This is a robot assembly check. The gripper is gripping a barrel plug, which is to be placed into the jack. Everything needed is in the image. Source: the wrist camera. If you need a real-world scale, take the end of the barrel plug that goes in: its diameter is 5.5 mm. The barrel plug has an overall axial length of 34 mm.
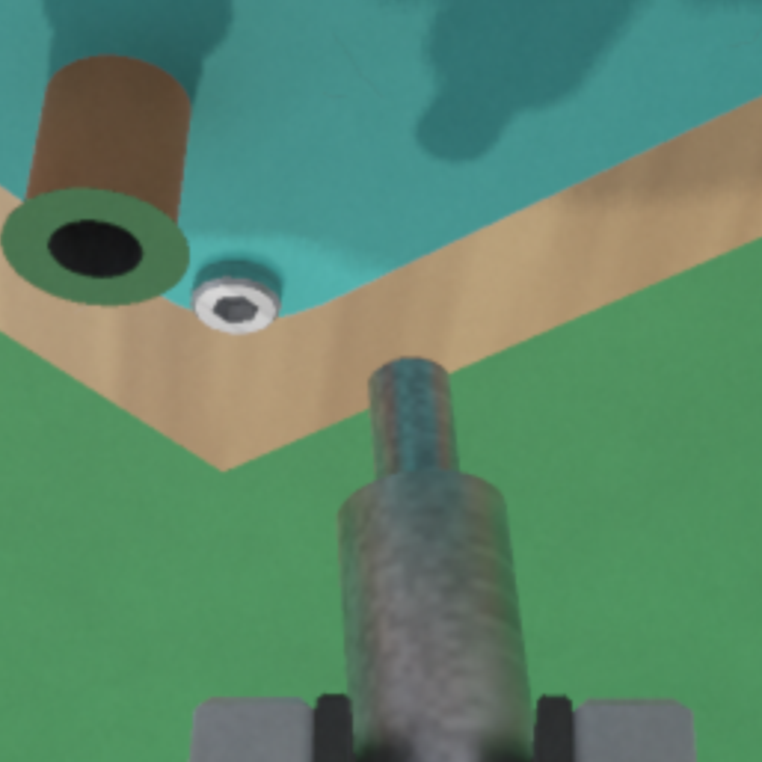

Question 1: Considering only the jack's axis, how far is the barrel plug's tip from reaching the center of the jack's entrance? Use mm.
0 mm

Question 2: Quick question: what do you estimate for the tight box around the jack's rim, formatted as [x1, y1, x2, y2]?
[48, 219, 142, 277]

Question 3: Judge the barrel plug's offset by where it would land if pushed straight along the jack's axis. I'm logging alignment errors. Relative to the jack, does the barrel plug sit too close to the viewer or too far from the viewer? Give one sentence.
It sits too far from the viewer.

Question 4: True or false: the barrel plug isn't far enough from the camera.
False

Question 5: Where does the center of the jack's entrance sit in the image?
[95, 249]

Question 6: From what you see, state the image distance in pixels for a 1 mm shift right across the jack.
16.5

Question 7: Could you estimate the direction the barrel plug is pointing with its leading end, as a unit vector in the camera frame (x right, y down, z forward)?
[-0.10, -0.77, 0.64]

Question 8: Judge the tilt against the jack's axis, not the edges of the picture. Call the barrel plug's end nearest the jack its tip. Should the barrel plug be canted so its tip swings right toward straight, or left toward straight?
Right

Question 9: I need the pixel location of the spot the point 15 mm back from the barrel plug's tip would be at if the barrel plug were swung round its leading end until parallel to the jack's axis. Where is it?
[402, 572]

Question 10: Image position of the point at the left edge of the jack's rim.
[48, 245]

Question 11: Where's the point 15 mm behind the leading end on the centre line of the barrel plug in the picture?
[427, 572]

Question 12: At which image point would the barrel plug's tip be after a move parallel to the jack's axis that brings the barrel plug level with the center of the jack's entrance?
[407, 368]

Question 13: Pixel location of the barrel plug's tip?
[407, 372]

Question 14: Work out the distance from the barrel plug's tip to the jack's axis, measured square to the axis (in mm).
23
